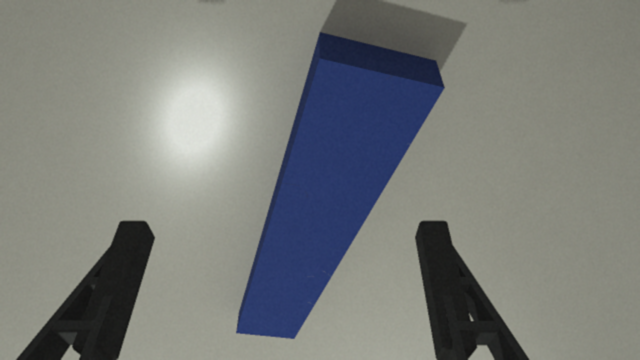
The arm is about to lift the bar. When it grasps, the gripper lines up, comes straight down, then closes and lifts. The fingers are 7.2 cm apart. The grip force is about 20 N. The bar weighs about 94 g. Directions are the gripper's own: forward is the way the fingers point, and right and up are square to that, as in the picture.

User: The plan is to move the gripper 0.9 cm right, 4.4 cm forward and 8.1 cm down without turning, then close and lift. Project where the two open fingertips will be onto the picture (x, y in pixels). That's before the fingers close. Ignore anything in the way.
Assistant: (244, 248) and (393, 248)

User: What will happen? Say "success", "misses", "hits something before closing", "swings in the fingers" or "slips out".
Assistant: success
